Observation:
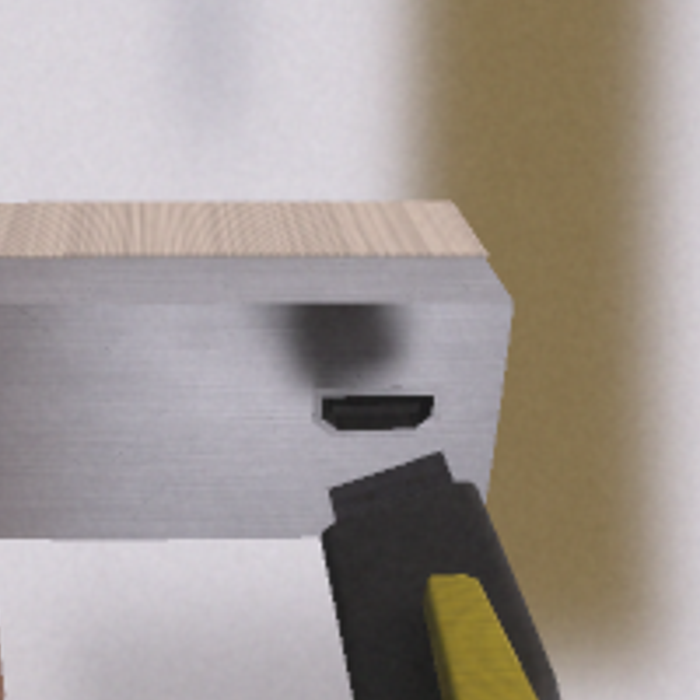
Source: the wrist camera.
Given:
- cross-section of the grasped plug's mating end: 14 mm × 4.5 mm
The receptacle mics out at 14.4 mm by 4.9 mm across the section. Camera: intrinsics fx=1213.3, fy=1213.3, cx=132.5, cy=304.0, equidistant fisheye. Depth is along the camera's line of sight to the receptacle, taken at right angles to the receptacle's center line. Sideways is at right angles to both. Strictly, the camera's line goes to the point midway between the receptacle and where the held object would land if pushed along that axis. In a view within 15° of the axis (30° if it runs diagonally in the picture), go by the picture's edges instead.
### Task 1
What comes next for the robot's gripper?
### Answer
Turn the grasped plug 20.8° clockwise, as seen from its back end. Shift the grasped plug 1.3 mm right and 1.1 mm to the near side. Then push it straight in.
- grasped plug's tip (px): (389, 483)
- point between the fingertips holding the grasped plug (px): (438, 637)
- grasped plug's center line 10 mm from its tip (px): (404, 532)
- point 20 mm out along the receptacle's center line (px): (406, 498)
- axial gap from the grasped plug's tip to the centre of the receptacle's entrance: 14.6 mm
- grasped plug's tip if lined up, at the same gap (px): (397, 473)
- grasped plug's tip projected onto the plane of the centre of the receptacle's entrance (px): (369, 422)
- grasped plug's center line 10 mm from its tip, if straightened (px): (404, 532)
